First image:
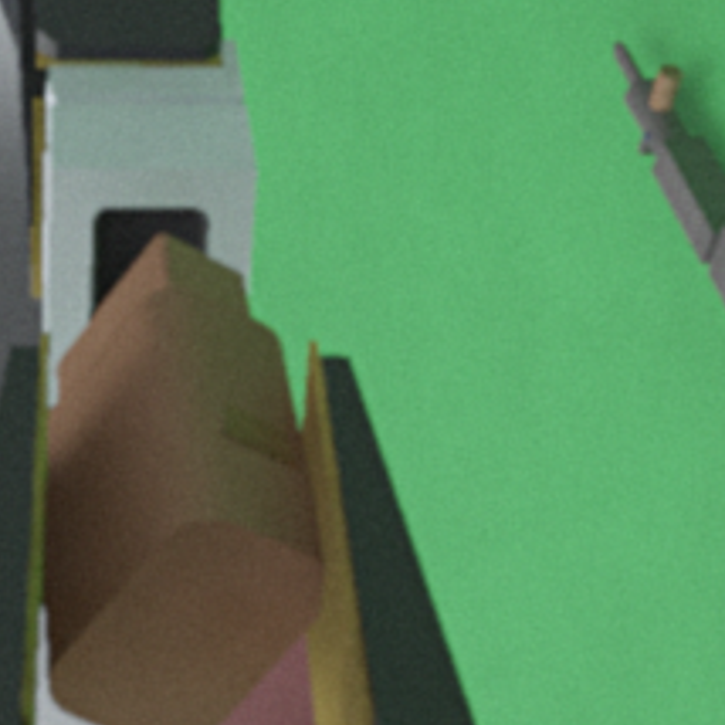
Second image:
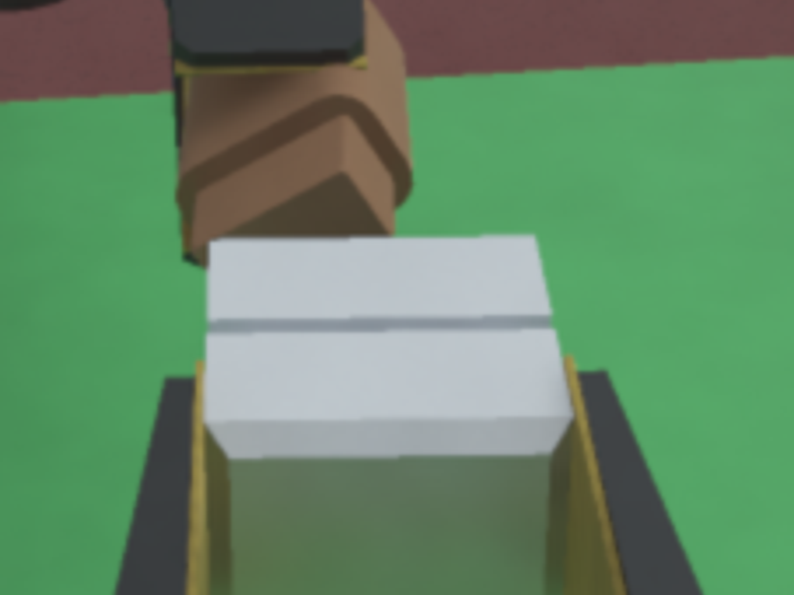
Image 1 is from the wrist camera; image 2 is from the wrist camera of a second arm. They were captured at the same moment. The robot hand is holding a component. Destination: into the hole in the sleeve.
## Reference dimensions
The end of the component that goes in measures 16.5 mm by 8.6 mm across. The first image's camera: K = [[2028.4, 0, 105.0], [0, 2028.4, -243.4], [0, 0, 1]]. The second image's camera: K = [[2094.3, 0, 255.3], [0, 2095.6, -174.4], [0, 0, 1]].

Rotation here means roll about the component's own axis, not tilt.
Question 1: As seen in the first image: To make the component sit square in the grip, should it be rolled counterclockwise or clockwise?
Counterclockwise
